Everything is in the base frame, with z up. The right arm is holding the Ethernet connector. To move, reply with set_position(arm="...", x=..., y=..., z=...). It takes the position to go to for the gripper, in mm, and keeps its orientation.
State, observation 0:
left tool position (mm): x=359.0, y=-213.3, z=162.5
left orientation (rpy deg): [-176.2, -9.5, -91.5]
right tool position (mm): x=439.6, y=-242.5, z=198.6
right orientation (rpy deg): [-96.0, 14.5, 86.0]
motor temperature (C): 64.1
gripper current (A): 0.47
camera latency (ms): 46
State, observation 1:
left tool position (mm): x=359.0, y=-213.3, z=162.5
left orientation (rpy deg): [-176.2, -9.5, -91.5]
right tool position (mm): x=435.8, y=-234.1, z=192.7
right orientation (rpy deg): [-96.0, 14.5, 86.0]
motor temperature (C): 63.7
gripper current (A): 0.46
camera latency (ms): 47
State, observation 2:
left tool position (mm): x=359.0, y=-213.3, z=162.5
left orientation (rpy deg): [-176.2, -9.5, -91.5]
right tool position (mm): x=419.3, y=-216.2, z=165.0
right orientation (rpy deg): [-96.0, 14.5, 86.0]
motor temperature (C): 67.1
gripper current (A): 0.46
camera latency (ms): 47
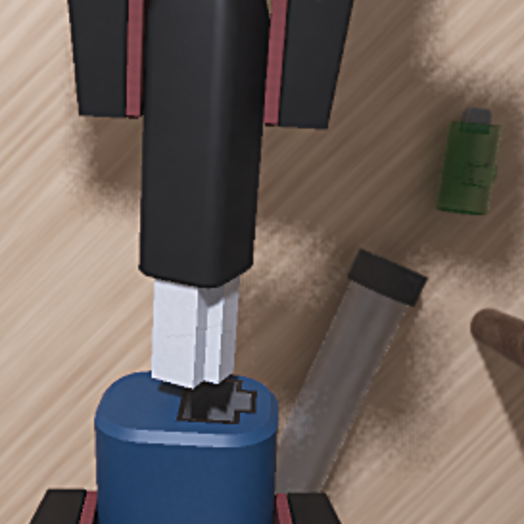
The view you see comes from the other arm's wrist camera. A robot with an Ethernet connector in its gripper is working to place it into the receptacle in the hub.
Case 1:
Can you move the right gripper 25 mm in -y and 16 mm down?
set_position(arm="right", x=419.3, y=-241.2, z=149.0)
